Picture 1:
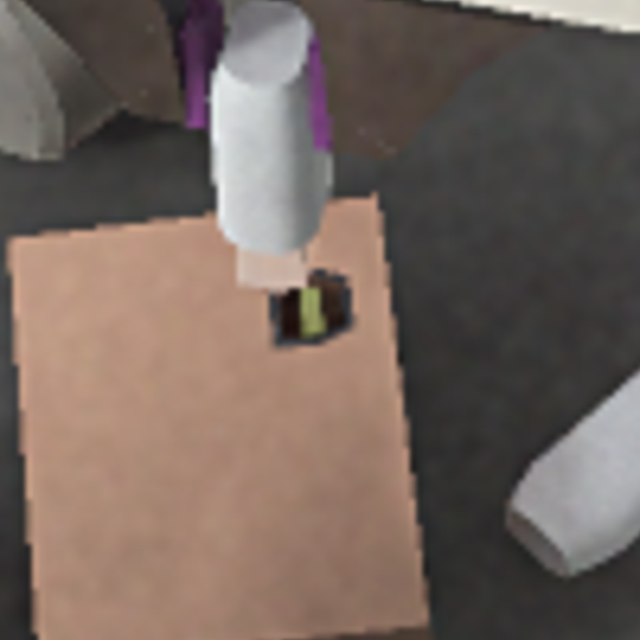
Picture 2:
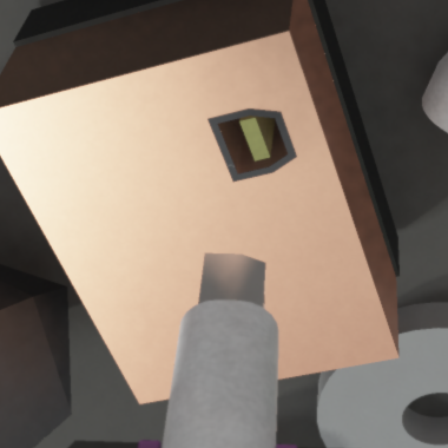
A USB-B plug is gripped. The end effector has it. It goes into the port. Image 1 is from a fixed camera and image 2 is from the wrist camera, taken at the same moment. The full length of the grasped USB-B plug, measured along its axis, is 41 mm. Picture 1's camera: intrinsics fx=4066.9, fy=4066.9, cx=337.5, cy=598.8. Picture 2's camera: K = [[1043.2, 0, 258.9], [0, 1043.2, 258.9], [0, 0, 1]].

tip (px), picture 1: x=279, y=261
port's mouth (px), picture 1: x=310, y=306
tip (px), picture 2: x=235, y=278

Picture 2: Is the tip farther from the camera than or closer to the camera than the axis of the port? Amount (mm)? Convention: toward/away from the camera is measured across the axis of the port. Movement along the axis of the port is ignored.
7 mm farther

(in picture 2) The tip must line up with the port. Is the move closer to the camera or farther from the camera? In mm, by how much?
7 mm closer
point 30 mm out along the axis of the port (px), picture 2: x=231, y=288
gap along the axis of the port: 20 mm
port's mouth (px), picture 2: x=254, y=142
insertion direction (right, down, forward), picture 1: [0.06, 0.46, 0.88]

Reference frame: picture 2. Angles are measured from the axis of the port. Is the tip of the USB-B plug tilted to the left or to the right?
The tip is tilted to the left.

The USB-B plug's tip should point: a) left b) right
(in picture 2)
b
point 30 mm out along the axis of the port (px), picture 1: x=291, y=162
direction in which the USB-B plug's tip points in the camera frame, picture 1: [0.02, 0.47, 0.88]
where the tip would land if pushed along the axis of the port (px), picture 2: x=250, y=184
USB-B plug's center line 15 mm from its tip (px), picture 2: x=228, y=363
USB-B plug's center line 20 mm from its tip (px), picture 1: x=273, y=159

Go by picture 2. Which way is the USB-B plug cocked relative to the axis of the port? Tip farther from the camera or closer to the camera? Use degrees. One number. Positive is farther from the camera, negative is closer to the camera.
1

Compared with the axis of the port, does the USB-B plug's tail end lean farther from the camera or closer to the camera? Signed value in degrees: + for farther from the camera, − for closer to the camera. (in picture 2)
-1

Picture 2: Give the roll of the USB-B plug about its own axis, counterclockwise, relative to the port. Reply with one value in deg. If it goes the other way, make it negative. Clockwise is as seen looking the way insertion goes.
-19

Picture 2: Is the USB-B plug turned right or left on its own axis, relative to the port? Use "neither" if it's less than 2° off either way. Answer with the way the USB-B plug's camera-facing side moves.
right
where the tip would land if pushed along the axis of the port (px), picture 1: x=292, y=355
